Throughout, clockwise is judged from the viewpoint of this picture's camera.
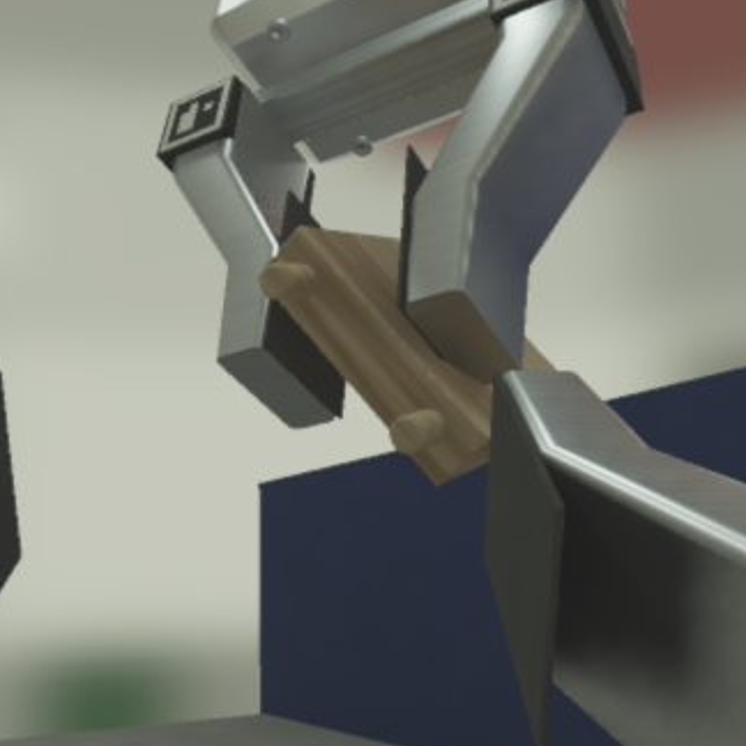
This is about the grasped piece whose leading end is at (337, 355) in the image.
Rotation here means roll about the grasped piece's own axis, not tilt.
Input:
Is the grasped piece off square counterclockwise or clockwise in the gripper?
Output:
Counterclockwise
